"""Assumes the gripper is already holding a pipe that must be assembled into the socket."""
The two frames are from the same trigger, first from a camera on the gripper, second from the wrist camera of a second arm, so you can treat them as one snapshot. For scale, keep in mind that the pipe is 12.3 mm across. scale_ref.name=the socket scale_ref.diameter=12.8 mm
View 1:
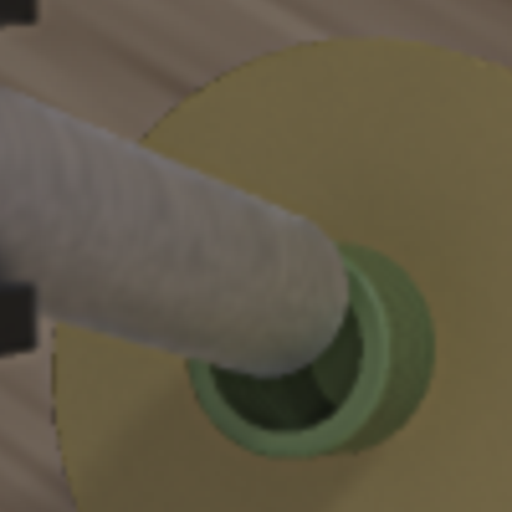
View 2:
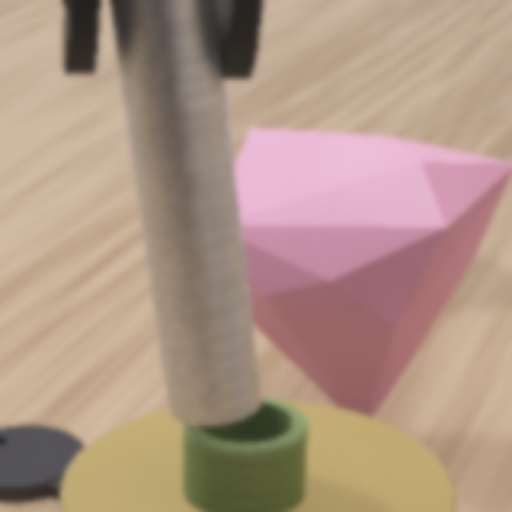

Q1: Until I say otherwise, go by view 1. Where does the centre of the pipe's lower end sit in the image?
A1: (270, 294)
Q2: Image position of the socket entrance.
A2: (284, 348)
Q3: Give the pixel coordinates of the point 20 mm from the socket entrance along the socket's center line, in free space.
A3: (168, 350)
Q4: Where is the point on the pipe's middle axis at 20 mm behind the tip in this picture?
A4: (154, 253)
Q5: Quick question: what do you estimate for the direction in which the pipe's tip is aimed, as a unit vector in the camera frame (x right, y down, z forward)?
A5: [0.44, 0.19, 0.88]
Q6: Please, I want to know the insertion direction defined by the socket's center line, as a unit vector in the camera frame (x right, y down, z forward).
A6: [0.45, 0.06, 0.89]
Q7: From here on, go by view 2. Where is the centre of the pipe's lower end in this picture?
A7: (215, 403)
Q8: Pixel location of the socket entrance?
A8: (245, 420)
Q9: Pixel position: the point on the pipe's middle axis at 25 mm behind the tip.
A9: (191, 227)
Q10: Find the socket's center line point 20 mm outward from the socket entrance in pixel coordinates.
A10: (248, 281)
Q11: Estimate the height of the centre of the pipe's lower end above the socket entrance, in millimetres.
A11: 3 mm
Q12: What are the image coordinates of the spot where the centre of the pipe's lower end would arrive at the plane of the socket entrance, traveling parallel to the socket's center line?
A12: (214, 422)
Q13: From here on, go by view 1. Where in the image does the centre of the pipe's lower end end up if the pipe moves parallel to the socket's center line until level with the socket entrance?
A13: (285, 294)
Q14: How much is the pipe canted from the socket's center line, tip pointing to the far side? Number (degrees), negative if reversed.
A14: 0
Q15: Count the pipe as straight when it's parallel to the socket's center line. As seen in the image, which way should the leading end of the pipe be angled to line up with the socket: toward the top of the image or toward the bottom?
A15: top
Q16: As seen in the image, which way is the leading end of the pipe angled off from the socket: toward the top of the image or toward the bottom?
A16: bottom
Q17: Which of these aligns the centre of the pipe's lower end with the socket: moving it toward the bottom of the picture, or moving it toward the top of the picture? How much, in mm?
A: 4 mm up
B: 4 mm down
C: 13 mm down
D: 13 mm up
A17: B
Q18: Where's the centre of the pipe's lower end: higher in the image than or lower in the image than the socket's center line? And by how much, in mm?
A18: Higher, 4 mm
